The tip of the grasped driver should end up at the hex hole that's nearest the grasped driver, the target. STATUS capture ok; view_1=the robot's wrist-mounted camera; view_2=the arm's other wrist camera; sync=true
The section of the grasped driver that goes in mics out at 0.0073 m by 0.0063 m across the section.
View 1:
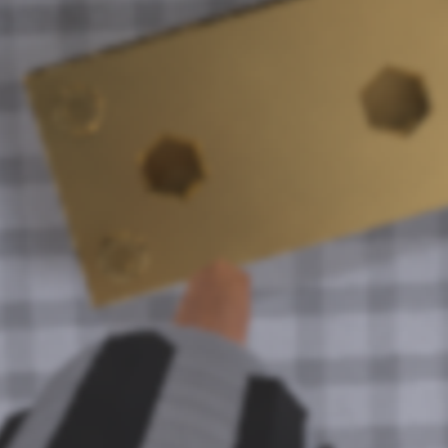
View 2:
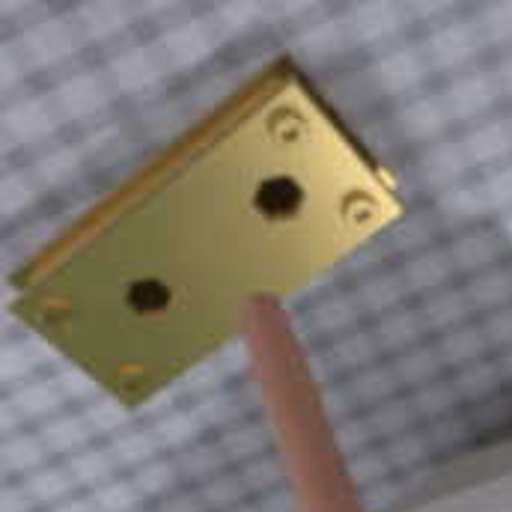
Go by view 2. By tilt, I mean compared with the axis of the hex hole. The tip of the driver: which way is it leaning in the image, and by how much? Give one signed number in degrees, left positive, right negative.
5°

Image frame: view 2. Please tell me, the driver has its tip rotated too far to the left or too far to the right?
Too far to the left.

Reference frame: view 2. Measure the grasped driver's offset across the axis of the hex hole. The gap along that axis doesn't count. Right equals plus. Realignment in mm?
6.4 mm

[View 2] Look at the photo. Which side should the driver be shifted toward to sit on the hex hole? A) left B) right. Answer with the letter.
B

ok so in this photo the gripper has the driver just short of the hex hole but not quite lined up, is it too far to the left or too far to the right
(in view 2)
too far to the left

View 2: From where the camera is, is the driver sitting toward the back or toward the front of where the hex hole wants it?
front

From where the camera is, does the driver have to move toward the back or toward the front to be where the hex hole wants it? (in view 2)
back

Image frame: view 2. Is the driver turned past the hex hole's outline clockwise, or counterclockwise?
clockwise

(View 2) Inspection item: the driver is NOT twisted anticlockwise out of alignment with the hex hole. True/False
True

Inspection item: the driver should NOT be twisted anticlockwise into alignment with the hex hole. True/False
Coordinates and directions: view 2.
False
